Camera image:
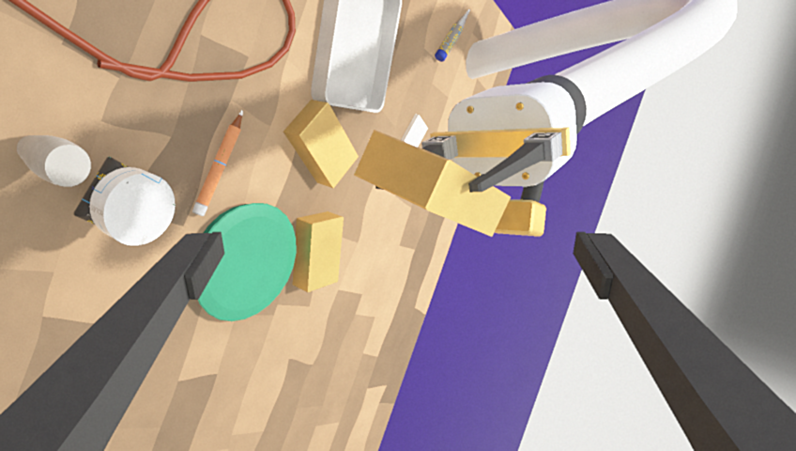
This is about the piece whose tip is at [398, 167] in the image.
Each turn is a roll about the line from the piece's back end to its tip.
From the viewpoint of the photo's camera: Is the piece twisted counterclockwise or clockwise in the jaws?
clockwise

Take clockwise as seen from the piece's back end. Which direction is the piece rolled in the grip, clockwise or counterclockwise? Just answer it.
counterclockwise

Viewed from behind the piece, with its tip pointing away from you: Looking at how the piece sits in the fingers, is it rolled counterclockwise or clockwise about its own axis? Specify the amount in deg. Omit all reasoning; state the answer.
counterclockwise, 19°
